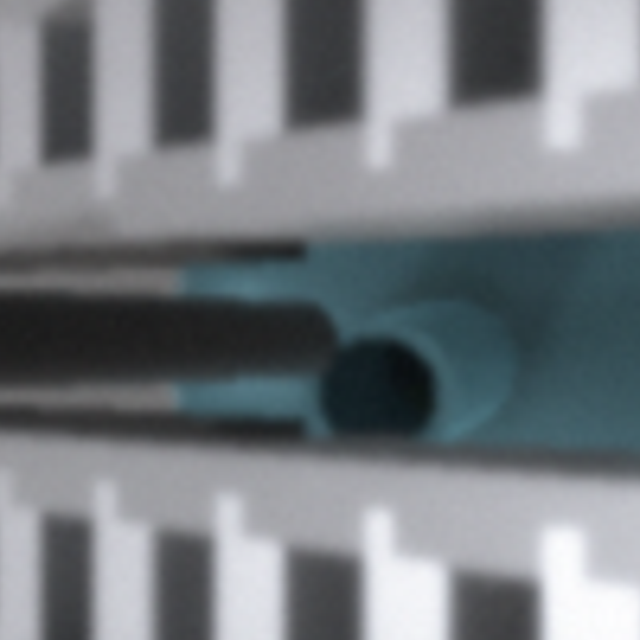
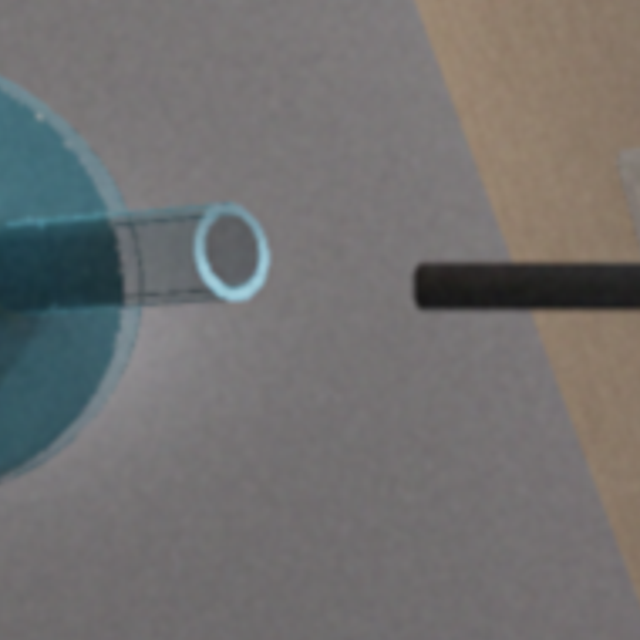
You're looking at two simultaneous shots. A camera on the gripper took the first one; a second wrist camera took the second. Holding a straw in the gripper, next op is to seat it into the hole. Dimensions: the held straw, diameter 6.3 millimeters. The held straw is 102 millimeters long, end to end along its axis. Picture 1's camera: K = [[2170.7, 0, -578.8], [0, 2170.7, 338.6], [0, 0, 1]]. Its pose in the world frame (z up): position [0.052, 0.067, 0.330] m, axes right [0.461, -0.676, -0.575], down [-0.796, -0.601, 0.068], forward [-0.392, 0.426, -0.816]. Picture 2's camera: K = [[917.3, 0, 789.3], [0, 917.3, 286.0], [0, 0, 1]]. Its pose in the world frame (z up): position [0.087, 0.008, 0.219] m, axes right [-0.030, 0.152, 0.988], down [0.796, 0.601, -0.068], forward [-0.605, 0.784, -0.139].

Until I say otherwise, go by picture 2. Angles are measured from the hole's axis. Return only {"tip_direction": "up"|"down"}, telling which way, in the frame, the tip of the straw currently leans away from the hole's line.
{"tip_direction": "up"}
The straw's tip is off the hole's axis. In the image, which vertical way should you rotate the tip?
Down
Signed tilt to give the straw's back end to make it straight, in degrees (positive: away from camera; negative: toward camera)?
-7°
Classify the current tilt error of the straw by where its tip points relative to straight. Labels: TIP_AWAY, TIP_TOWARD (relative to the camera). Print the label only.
TIP_TOWARD
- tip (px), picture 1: (297, 339)
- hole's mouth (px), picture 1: (376, 392)
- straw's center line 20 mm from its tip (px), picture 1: (191, 339)
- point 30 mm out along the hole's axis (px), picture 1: (290, 427)
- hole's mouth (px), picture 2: (233, 251)
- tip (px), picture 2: (422, 286)
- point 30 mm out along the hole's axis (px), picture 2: (448, 233)
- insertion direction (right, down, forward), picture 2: [-0.99, 0.07, 0.14]
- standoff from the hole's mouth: 25.9 mm
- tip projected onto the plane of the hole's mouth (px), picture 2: (238, 300)
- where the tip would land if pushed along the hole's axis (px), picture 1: (371, 318)
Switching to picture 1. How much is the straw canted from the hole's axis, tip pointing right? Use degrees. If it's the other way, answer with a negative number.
7
